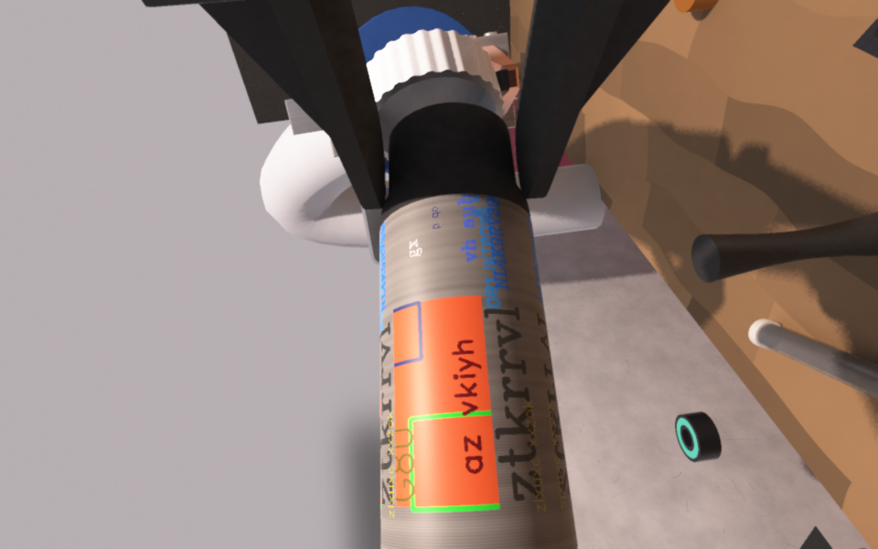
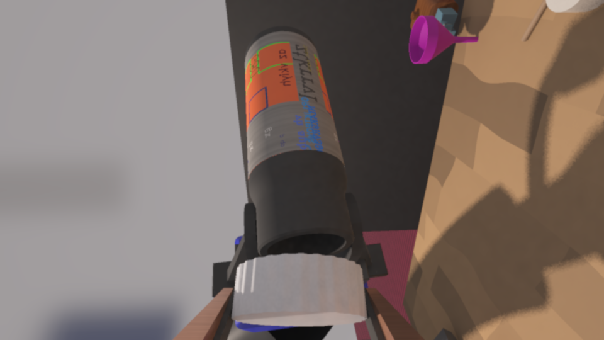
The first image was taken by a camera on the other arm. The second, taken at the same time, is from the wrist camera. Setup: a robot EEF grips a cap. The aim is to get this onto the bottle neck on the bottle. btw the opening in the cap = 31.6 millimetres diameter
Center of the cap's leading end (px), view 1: [435, 124]
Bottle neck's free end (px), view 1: [449, 143]
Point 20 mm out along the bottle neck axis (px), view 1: [444, 81]
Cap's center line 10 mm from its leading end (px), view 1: [429, 94]
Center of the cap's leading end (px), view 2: [299, 271]
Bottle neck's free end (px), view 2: [306, 248]
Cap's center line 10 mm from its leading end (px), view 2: [299, 309]
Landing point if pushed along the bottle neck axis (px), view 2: [296, 248]
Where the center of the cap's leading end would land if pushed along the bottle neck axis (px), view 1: [436, 147]
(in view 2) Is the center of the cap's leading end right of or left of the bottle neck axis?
Left
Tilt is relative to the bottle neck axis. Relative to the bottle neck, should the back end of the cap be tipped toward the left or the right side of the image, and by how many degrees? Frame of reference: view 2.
Toward the right side, 7 degrees
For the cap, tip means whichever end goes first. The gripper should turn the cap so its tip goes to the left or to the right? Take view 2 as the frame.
So the tip goes to the left.
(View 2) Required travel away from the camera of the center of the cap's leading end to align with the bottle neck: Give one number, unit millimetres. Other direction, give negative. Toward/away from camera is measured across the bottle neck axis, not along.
+1.3
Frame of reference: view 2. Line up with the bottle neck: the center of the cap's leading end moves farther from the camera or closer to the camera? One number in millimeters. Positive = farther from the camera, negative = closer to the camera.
+1.3
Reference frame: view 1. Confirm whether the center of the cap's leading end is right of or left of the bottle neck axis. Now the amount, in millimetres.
Left, 3.1 mm
